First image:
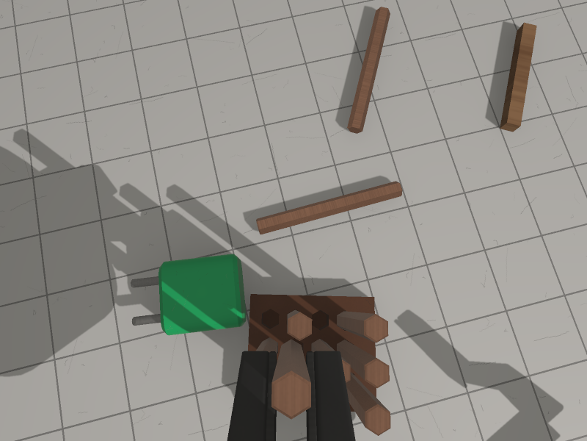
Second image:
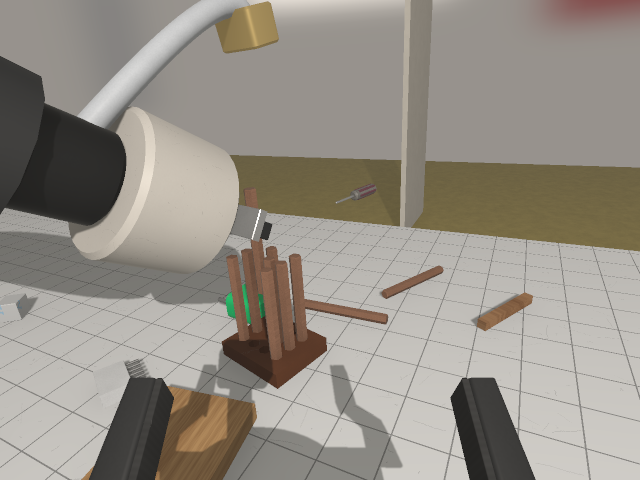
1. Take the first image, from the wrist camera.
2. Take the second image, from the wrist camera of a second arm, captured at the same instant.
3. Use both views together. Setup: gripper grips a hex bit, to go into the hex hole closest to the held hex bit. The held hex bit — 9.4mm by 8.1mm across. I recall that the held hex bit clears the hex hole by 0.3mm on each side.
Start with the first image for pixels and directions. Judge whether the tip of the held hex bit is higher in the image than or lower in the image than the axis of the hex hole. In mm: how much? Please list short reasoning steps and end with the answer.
Leading end at x=291, y=350, hex hole at x=294, y=348
Gap along the axis ≈ 38.1 mm
Pushed straight in, it lands at x=290, y=342
Its miss has a component of 5.8 px up in the image
Scale that way ≈ 2.08 px/mm
Offset = 5.8 / 2.08 = 2.8 mm
Final answer: higher, 2.8 mm
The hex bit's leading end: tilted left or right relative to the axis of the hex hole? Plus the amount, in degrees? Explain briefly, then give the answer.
Leading end at x=291, y=350
50 mm back along its center line: x=291, y=369
If it were straight, that would be at x=293, y=370
The difference has a component of 1.9 px left
At about 3.48 px/mm, that's 1.9 / 3.48 = 0.5 mm
Its rear end leans asin(0.5 / 50) = 1° that way, so its leading end points right
Final answer: right, 1°
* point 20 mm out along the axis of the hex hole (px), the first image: x=295, y=353
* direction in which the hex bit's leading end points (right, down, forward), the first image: [0.00, 0.21, 0.98]
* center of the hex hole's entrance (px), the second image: x=267, y=335
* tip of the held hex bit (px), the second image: x=263, y=292
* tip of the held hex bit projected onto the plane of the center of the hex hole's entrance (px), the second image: x=268, y=332
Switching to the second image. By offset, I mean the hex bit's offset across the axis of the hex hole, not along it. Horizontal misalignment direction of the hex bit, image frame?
right
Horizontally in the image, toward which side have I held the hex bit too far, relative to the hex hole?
The right.
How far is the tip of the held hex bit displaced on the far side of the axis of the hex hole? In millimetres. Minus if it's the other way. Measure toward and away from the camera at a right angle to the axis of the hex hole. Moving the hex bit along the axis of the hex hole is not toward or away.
+3.4
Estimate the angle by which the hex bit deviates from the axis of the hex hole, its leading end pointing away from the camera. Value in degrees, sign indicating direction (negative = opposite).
-1
